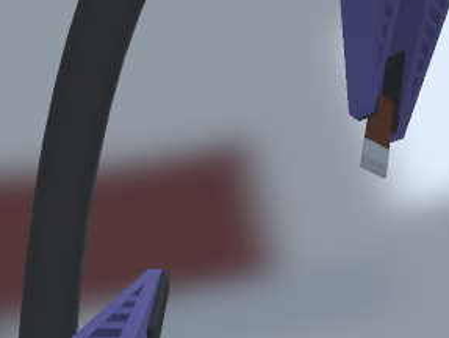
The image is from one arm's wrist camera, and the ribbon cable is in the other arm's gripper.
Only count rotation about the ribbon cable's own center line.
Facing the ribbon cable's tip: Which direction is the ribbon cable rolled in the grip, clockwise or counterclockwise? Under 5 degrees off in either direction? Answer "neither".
Counterclockwise
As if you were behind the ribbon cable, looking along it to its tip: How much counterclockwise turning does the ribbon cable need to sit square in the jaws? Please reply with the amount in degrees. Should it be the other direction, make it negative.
14
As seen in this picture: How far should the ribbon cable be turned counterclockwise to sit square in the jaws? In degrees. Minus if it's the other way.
-14
